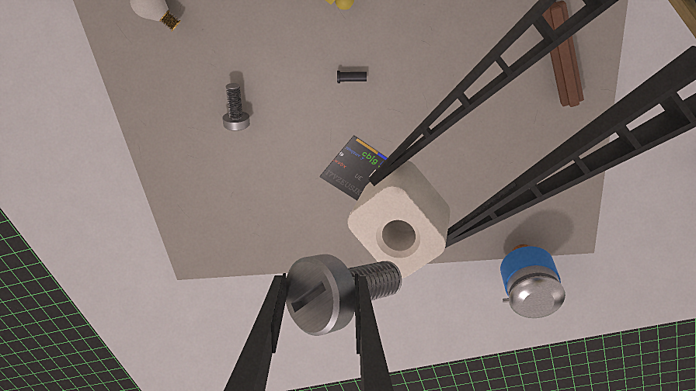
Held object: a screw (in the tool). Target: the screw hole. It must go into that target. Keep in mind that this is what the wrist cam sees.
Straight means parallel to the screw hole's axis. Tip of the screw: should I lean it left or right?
Left.
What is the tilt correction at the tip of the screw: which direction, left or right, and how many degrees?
Left, 33.3°
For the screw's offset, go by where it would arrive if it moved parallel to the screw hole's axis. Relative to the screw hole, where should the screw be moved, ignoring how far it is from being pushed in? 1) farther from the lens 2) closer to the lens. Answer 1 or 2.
2
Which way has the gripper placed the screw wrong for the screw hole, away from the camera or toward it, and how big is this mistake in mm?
Away from the camera, 2.2 mm.
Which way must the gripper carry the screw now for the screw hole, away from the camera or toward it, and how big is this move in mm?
Toward the camera, 2.2 mm.
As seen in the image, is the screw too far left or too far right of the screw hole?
Too far right
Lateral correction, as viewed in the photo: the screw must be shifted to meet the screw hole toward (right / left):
Left
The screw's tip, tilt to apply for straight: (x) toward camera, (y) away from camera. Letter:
x
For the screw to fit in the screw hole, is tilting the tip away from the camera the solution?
No
